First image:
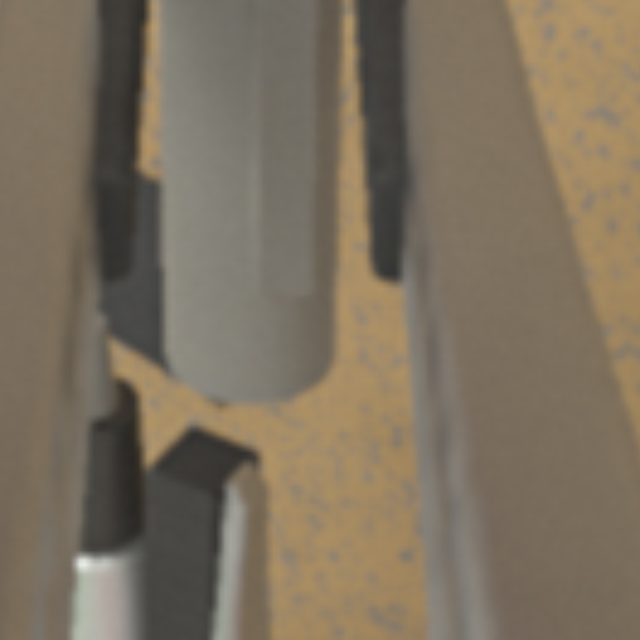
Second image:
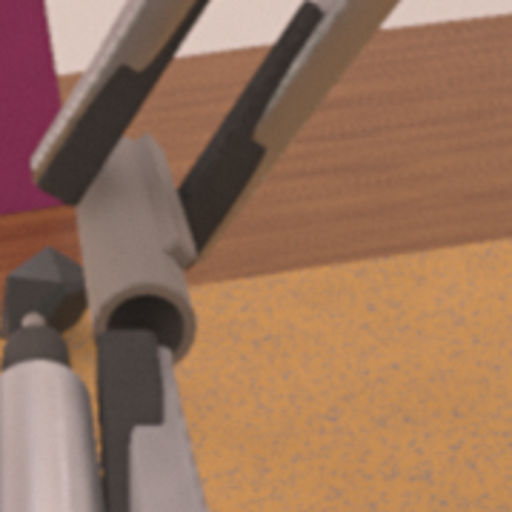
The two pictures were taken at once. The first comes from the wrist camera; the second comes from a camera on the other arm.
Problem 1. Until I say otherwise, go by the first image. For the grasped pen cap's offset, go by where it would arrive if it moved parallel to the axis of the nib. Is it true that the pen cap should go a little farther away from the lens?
Yes

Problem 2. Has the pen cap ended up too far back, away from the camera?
No

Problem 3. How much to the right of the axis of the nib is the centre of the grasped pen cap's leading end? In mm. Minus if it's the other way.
11.8

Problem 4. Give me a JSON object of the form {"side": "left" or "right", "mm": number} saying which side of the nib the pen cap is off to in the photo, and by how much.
{"side": "right", "mm": 11.8}
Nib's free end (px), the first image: (89, 320)
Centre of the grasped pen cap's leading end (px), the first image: (251, 354)
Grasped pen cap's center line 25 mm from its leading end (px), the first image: (251, 60)
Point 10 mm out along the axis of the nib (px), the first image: (84, 210)
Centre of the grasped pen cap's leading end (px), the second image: (145, 330)
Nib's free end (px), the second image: (33, 323)
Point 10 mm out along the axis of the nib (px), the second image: (31, 287)
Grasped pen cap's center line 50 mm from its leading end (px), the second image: (114, 182)
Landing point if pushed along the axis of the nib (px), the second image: (146, 334)
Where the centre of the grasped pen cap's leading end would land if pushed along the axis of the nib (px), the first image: (251, 365)
